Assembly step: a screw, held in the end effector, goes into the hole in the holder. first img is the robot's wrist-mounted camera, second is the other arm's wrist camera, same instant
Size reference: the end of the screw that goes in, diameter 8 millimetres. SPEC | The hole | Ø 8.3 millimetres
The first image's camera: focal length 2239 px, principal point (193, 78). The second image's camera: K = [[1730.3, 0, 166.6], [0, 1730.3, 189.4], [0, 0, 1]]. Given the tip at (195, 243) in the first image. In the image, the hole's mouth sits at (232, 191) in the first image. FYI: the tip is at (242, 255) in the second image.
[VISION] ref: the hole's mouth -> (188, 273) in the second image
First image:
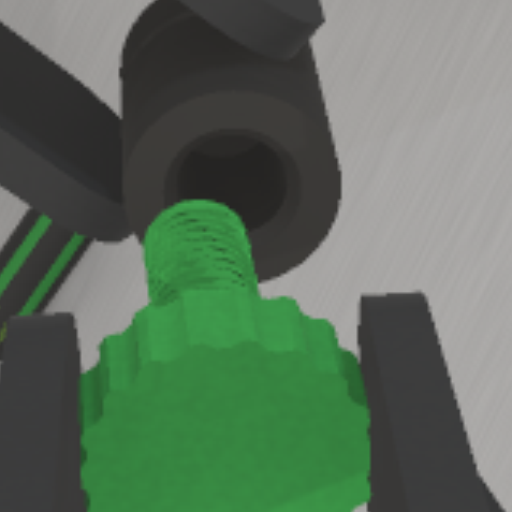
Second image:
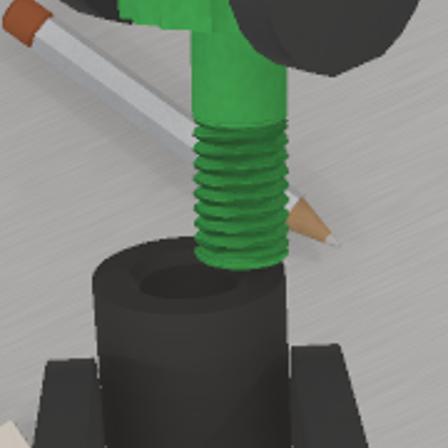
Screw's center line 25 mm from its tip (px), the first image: (226, 450)
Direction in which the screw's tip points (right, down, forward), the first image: [-0.08, -0.46, 0.88]
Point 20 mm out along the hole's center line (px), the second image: (174, 41)
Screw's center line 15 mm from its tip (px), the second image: (239, 78)
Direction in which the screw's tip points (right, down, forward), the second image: [0.03, 0.96, 0.29]
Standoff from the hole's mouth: 1.3 mm
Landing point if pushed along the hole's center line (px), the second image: (242, 269)
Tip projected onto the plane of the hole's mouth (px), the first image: (195, 235)

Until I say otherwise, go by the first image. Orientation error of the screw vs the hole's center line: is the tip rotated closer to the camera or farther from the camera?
Closer

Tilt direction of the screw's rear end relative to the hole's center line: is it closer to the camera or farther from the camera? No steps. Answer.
Farther

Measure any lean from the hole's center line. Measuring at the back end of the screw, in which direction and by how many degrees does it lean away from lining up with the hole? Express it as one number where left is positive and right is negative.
-2°

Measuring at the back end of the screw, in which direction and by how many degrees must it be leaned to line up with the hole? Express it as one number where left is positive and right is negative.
+2°

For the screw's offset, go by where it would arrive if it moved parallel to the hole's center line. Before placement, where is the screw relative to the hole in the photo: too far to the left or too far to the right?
It's too far to the left.

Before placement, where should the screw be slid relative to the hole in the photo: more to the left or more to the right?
It should be slid more to the right.

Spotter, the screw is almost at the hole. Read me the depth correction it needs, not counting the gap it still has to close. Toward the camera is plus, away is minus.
+3.3 mm

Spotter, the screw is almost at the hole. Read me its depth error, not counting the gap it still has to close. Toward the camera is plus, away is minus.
-3.3 mm

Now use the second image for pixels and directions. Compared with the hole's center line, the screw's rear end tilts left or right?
Right
